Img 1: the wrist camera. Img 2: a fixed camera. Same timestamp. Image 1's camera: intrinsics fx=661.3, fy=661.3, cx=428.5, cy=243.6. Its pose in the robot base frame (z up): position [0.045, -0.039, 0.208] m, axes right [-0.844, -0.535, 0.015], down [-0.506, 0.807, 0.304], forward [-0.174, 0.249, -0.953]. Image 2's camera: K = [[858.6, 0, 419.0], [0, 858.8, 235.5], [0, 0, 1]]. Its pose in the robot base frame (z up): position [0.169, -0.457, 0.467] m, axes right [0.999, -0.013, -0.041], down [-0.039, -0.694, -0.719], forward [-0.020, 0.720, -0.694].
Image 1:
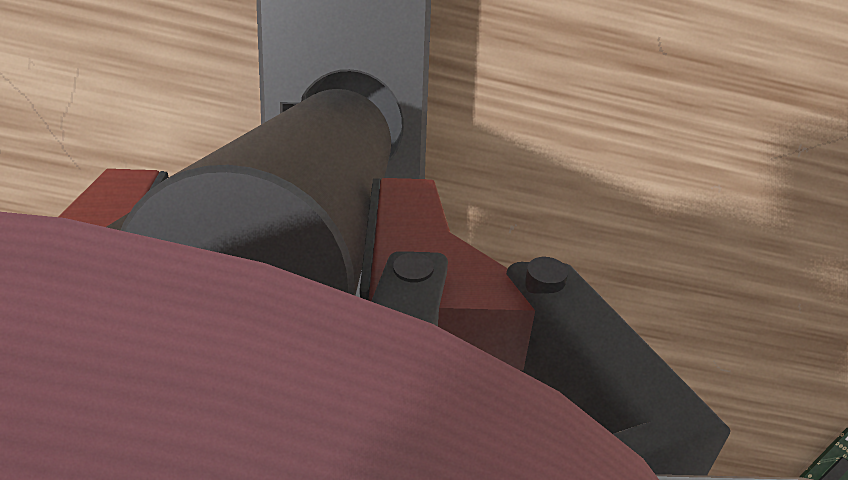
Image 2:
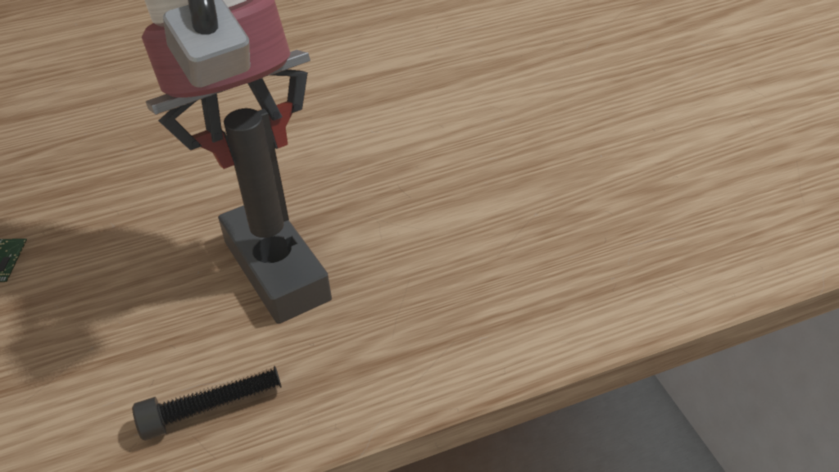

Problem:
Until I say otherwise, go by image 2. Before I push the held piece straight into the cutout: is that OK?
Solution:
Yes. It's lined up and straight, so slide it straight in.
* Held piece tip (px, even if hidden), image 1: [339, 141]
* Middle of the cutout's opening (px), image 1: [349, 125]
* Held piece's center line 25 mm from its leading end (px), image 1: [325, 160]
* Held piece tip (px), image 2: [266, 226]
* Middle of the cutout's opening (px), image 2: [272, 249]
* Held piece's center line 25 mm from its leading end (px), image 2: [261, 200]
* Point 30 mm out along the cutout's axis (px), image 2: [265, 219]
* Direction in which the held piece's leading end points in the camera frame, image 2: [0.04, 0.72, 0.69]
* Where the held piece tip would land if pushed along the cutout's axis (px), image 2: [271, 248]
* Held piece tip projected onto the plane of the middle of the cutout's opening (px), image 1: [348, 129]
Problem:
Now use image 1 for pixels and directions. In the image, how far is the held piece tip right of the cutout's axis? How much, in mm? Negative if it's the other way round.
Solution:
-0.3
